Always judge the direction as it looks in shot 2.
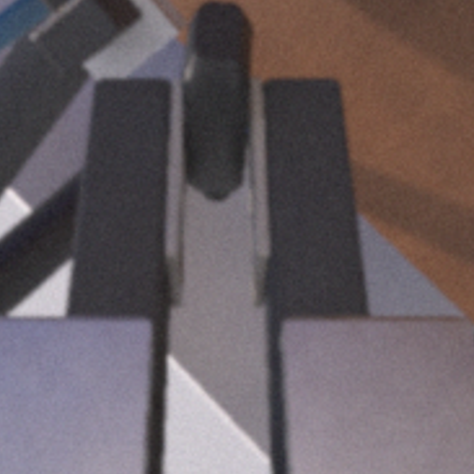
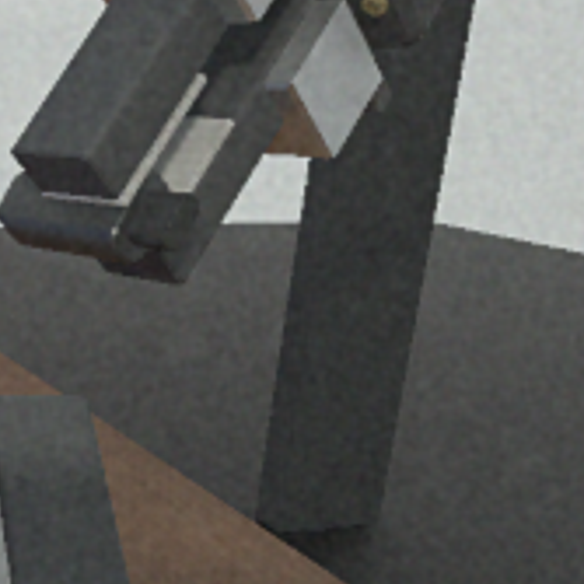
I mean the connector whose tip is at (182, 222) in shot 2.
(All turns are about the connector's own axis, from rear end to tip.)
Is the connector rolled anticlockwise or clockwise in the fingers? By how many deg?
Anticlockwise, 4.5 degrees
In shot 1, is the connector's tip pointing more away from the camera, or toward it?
Away
